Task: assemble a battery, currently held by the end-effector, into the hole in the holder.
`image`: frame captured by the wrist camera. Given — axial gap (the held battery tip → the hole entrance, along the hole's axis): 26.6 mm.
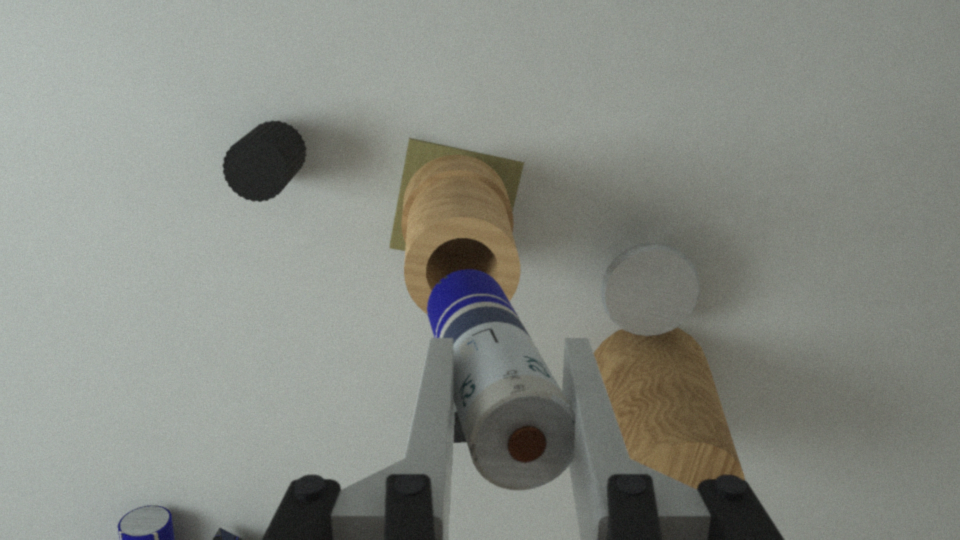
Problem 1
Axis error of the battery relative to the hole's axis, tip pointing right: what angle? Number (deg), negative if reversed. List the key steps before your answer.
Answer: Tip at x=466, y=306
50 mm back along its center line: x=504, y=393
If it were straight, that would be at x=476, y=407
The difference has a component of 29.1 px right
At about 4.82 px/mm, that's 29.1 / 4.82 = 6.0 mm
Its rear end leans asin(6.0 / 50) = 7° that way, so its tip points left
Answer: -7
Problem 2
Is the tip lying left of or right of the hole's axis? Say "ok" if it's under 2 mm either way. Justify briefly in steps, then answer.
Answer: Tip at x=466, y=306, hole at x=462, y=272
Gap along the axis ≈ 26.6 mm
Pushed straight in, it lands at x=462, y=268
Its miss has a component of 0.6 px right
Scale that way ≈ 3.4 px/mm
Offset = 0.6 / 3.4 = 0.2 mm
Answer: ok
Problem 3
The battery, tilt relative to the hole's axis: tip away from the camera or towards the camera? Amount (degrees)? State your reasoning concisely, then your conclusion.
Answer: Tip at x=466, y=306
50 mm back along its center line: x=504, y=393
If it were straight, that would be at x=476, y=407
The difference has a component of 10.8 px towards the camera
At about 4.16 px/mm, that's 10.8 / 4.16 = 2.6 mm
Its rear end leans asin(2.6 / 50) = 3° that way, so its tip points away from the camera
Answer: Away, 3°
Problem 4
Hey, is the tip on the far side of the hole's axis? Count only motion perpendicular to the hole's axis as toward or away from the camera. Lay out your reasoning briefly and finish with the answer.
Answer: Tip at x=466, y=306, hole at x=462, y=272
Gap along the axis ≈ 26.6 mm
Pushed straight in, it lands at x=462, y=268
Its miss has a component of 3.6 px towards the camera
Scale that way ≈ 3.15 px/mm
Offset = 3.6 / 3.15 = 1.1 mm
Answer: No
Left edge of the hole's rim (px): x=426, y=275
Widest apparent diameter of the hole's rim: 73 px
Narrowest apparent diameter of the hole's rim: 67 px
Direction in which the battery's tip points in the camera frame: [-0.17, -0.32, 0.93]
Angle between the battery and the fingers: 11°
